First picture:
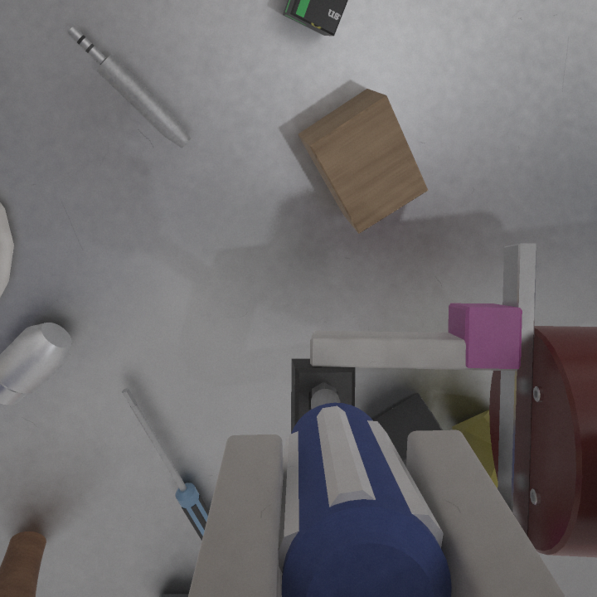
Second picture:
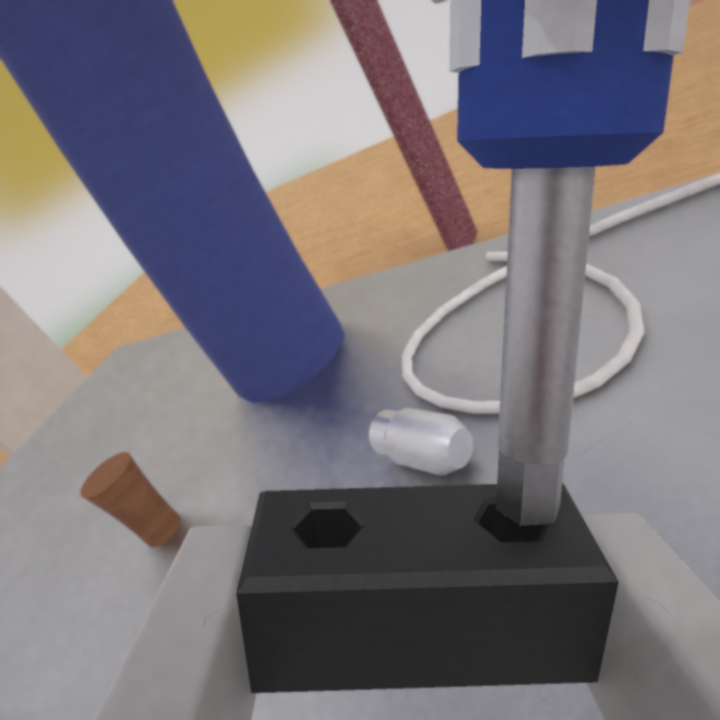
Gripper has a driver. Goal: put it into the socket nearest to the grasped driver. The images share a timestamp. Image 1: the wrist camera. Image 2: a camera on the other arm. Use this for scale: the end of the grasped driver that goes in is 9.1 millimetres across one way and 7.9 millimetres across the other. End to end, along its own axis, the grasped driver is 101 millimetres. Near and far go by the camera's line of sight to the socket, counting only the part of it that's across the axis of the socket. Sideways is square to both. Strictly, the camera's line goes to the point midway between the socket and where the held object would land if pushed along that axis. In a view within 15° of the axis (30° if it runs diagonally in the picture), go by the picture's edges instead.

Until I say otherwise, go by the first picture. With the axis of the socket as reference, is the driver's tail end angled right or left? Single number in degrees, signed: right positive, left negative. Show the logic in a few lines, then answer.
Tip at (323, 395)
50 mm back along its center line: (335, 451)
If it were straight, that would be at (352, 448)
The difference has a component of 15.9 px left
At about 4.43 px/mm, that's 15.9 / 4.43 = 3.6 mm
Its tail end leans asin(3.6 / 50) = 4° that way, so its tip points right
=> -4
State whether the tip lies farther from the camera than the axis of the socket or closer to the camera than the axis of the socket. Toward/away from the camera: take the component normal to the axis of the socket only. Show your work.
The first picture: tip at (323, 395), socket at (323, 400)
The second picture: tip at (527, 510), socket at (512, 518)
Let g be the gap along the axis, d the offset away from the first picture's camera, and s the offset to the right in the first picture
s ≈ 0.9 mm
In the first picture it looks -1.5 mm out along the axis: 0.28 g + 0.96 d - 0.01 s = -1.5
In the second picture it looks 1.4 mm out along the axis: 0.78 g - 0.45 d - 0.43 s = 1.4
Solving: g = 1.2 mm, d = -1.9 mm
=> closer
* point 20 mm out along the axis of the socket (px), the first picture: (332, 417)
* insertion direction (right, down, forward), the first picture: [-0.08, -0.04, 1.00]
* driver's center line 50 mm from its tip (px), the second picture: (555, 127)
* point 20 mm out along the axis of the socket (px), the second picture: (525, 392)
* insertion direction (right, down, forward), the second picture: [0.02, 0.91, 0.41]
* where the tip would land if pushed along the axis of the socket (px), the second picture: (526, 517)
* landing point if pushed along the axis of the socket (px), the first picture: (323, 394)
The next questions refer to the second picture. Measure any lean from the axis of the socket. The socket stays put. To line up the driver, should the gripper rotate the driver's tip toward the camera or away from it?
Rotate the tip 4° away from the camera.
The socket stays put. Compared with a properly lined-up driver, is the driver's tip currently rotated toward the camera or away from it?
The tip is rotated 4° toward the camera.
